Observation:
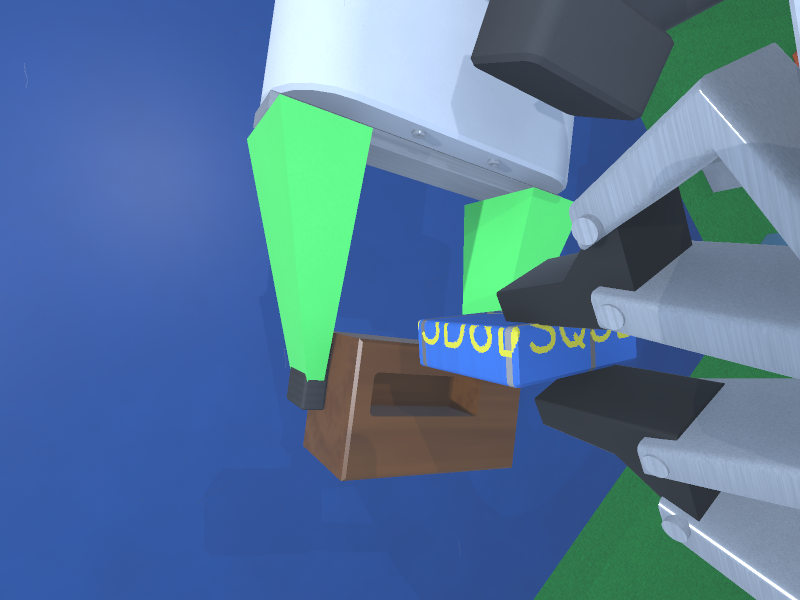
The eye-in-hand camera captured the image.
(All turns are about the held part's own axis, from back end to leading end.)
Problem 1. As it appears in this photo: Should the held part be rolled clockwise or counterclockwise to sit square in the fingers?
counterclockwise
